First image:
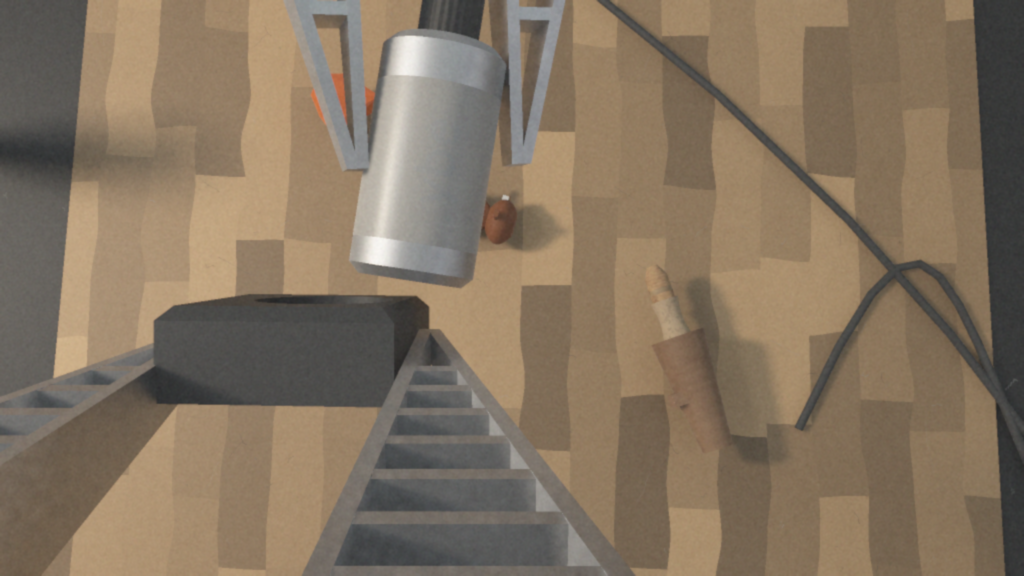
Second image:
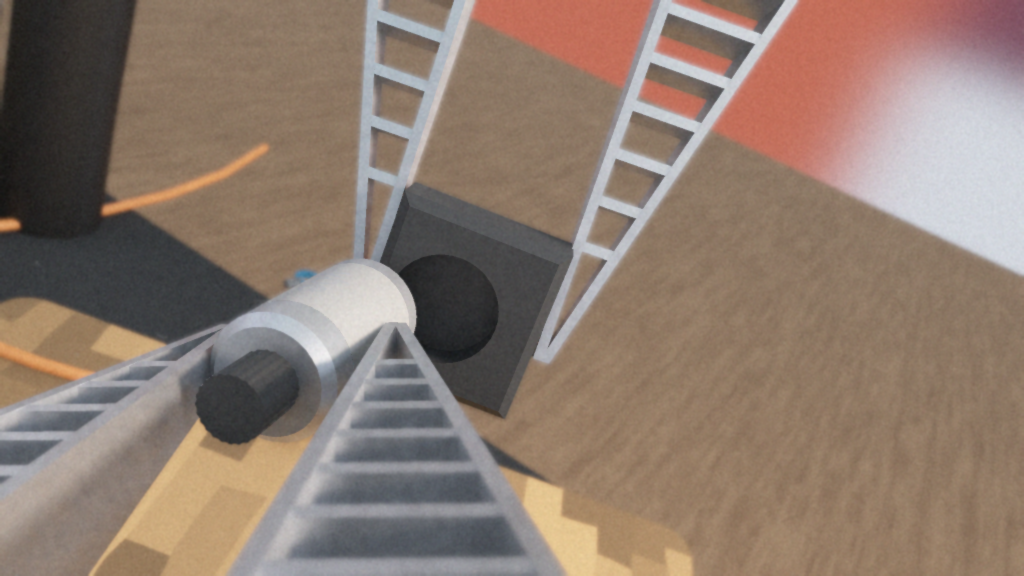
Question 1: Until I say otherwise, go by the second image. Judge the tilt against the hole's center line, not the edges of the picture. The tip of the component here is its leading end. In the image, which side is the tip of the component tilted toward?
Right
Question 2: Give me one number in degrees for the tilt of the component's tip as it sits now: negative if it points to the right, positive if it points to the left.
-9°
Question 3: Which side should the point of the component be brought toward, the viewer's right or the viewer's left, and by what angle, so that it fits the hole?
The viewer's left, 9°
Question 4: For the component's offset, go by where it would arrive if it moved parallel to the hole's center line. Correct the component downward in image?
Yes
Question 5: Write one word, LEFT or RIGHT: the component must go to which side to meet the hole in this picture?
RIGHT
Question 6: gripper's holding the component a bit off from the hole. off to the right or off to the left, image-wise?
to the left
